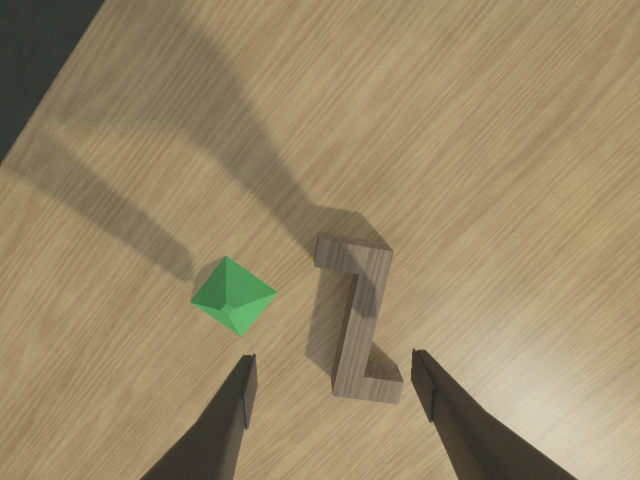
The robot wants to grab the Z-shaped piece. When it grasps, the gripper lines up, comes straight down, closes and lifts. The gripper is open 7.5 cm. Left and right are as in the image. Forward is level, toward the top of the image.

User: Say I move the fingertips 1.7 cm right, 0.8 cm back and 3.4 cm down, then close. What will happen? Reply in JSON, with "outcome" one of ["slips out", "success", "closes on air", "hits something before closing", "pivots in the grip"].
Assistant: {"outcome": "success"}

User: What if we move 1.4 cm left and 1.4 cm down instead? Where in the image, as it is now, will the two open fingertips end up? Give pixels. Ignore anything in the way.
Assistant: (232, 353) and (376, 349)

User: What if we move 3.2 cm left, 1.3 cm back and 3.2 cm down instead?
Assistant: (209, 355) and (339, 351)
